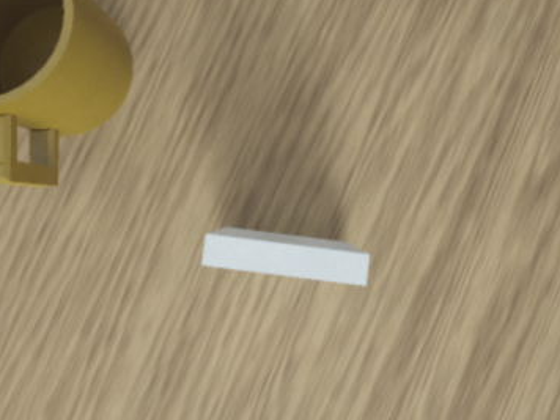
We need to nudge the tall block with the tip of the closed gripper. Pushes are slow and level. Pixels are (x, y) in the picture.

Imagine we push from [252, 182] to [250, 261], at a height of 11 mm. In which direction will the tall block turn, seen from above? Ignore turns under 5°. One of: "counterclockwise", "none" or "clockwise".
counterclockwise
